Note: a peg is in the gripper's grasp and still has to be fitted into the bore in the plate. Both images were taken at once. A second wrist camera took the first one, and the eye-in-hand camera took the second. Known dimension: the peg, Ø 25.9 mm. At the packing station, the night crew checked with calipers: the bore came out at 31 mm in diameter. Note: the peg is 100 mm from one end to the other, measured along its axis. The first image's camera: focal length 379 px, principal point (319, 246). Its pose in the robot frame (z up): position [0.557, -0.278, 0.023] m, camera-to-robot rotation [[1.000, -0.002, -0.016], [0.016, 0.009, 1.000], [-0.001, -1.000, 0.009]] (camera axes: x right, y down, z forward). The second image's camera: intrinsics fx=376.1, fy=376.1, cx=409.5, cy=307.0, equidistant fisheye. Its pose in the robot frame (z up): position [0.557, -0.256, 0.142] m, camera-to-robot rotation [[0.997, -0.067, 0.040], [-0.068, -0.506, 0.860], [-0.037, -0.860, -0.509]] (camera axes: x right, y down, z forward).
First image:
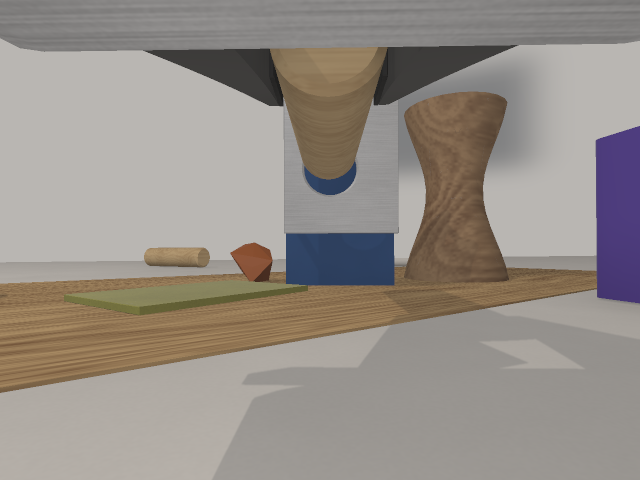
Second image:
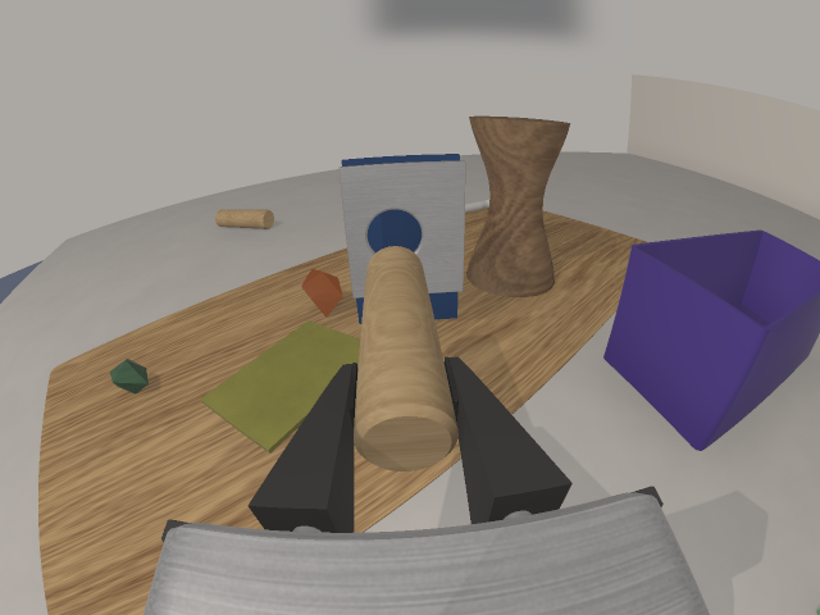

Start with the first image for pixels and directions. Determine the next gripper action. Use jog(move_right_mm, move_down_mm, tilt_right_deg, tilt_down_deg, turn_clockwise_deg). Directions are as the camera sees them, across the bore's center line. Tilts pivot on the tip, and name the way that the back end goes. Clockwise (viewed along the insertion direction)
jog(1.0, -1.7, 0, 0, 0)

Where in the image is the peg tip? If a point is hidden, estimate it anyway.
(328, 152)

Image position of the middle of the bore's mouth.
(330, 168)

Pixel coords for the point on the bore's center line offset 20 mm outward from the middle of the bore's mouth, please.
(330, 160)

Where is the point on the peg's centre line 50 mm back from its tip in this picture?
(328, 115)

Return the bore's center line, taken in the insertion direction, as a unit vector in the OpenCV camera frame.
[0.02, 0.01, 1.00]

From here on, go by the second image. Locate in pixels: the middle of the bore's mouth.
(394, 236)

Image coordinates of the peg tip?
(394, 270)

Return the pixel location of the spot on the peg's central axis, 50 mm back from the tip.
(398, 331)

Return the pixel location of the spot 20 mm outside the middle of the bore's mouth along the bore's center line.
(395, 249)

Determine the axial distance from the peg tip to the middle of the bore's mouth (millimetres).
42.1 mm

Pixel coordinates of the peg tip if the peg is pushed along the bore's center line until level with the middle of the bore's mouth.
(393, 239)

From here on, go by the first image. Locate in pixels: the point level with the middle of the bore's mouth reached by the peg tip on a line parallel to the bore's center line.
(328, 171)
